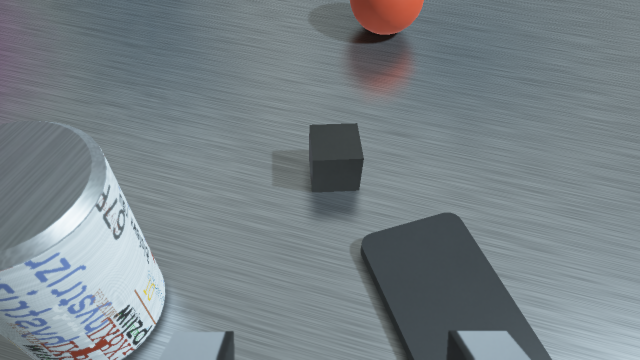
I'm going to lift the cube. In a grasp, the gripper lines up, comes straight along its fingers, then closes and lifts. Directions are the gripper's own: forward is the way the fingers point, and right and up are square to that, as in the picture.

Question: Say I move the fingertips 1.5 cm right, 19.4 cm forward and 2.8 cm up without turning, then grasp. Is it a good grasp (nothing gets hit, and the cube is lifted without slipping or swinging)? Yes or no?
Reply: Yes

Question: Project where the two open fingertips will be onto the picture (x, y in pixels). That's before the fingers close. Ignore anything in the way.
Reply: (299, 155) and (385, 156)

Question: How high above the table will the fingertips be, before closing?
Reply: 1.7 cm
